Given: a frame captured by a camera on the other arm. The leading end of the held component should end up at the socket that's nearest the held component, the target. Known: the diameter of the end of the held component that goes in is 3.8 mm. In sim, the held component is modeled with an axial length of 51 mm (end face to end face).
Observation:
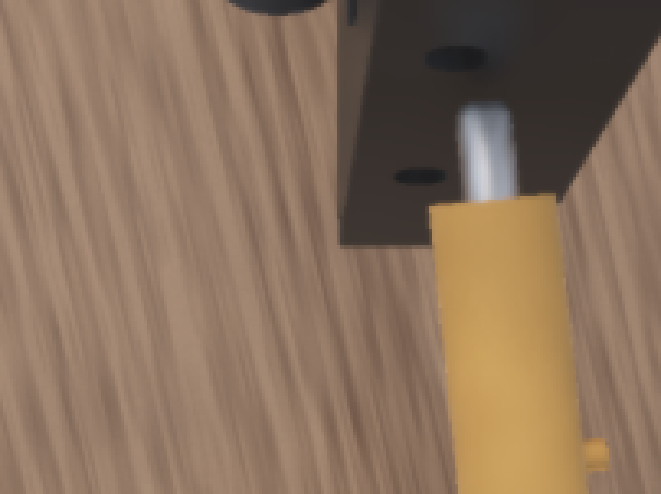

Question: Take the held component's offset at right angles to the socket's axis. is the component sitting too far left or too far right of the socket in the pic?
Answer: too far right
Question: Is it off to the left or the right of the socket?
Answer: right
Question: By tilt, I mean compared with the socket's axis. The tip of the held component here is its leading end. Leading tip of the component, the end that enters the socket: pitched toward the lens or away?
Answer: Toward the lens
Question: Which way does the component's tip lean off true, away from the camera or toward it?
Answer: Toward
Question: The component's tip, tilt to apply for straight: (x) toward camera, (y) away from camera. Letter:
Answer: y
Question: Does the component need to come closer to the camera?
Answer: Yes.
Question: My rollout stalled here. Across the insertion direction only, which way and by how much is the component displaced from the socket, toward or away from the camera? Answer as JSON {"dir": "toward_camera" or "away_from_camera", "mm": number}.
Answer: {"dir": "away_from_camera", "mm": 4.7}
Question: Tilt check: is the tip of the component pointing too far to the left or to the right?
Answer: left
